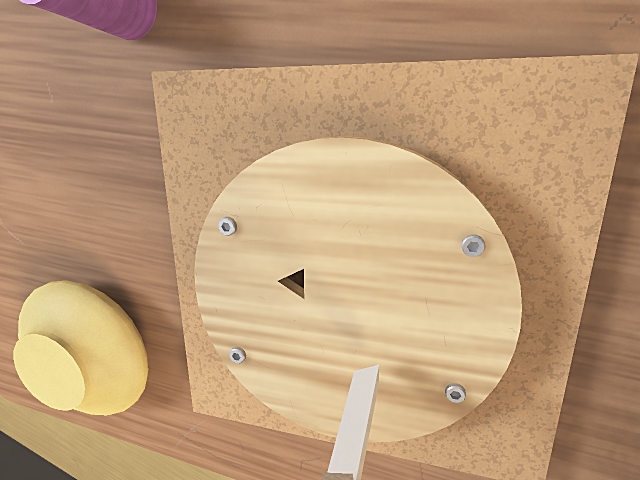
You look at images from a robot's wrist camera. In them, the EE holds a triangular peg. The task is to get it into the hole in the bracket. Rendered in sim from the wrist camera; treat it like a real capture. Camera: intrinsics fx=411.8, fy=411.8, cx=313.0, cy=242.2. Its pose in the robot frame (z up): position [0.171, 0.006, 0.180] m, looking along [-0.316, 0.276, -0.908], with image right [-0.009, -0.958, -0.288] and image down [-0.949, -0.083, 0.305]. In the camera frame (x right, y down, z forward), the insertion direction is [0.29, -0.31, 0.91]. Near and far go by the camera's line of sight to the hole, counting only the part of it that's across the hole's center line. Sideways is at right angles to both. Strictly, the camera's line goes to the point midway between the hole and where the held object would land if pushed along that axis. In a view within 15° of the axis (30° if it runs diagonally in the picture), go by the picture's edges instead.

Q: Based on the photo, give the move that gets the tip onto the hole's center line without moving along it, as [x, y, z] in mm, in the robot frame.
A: [22.5, 25.6, 0.0]
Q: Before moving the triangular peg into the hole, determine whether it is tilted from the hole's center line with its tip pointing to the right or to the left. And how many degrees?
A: Left, 4°
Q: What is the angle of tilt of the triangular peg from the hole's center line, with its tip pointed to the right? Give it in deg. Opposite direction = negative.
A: -4
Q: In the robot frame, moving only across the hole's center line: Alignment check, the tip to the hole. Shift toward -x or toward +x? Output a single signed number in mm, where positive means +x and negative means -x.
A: 22.5
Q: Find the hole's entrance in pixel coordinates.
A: (294,283)
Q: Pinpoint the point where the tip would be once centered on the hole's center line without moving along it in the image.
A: (286,293)
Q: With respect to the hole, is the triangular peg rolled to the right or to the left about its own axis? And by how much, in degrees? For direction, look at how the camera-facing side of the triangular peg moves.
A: 0°
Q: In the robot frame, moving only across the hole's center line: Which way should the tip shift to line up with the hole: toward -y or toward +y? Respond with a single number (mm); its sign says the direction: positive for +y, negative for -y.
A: 25.6
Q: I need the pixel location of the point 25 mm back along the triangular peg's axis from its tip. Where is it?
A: (354,449)
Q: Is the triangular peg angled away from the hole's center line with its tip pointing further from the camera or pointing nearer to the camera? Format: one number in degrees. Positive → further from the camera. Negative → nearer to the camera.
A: -9
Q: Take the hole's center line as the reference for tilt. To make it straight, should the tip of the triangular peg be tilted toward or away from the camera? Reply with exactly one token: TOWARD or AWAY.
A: AWAY
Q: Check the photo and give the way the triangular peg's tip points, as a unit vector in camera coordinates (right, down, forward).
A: [0.28, -0.46, 0.84]
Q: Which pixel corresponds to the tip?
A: (370,373)
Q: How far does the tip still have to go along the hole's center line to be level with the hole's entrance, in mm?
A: 7.8 mm
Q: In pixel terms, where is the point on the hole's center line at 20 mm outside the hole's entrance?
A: (270,312)
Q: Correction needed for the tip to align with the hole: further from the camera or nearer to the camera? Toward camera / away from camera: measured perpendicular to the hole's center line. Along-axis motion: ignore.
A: Nearer
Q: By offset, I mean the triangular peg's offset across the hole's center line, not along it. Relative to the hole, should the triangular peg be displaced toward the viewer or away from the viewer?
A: Toward the viewer
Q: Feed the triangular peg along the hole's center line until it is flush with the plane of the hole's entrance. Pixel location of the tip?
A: (374,358)
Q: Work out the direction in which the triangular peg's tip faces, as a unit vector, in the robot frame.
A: [0.17, 0.01, -0.99]
